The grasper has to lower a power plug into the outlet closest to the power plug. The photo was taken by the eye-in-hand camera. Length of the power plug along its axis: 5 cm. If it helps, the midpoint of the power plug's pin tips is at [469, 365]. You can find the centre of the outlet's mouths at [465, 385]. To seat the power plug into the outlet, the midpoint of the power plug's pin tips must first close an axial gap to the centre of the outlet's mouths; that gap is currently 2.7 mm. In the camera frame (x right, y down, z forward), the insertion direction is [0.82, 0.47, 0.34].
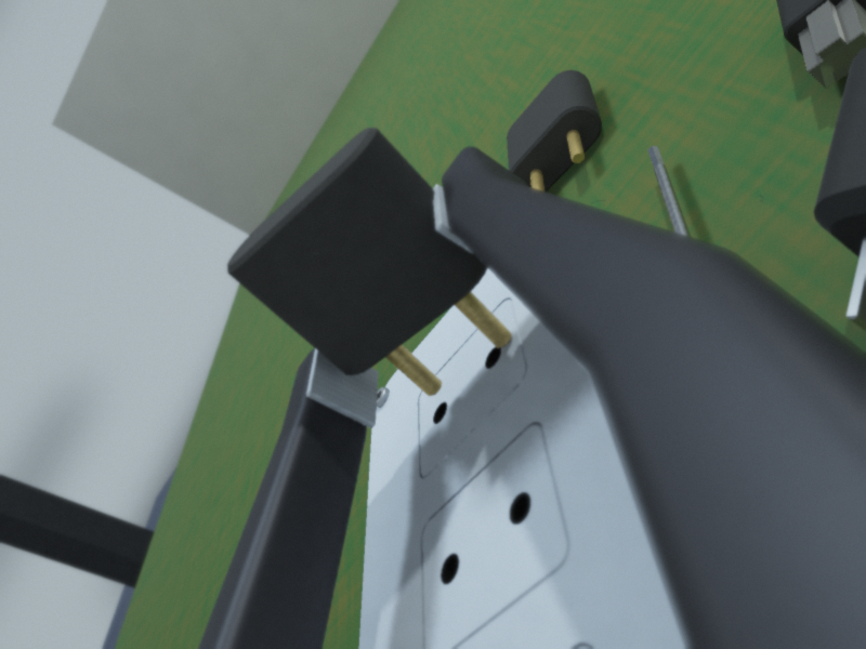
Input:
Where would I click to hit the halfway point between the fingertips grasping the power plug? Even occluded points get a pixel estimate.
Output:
[403, 287]
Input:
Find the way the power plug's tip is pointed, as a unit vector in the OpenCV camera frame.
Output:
[0.67, 0.64, 0.37]
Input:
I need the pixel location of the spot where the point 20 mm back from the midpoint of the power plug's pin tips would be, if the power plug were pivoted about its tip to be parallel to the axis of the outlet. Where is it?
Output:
[390, 322]
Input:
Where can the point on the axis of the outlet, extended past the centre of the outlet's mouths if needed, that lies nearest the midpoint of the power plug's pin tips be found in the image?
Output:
[456, 380]
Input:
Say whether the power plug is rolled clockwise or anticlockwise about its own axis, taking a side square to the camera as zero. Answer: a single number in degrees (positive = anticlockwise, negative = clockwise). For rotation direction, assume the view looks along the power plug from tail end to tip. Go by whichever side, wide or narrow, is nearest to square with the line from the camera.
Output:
-23
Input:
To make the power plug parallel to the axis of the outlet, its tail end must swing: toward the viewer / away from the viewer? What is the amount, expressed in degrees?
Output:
Away, 3 deg
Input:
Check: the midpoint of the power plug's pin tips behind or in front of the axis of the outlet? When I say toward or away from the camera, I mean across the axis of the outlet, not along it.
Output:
In front
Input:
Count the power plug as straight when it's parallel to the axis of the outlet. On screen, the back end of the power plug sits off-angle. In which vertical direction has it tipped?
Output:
Up
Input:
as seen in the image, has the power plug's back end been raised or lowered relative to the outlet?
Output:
it's been raised.
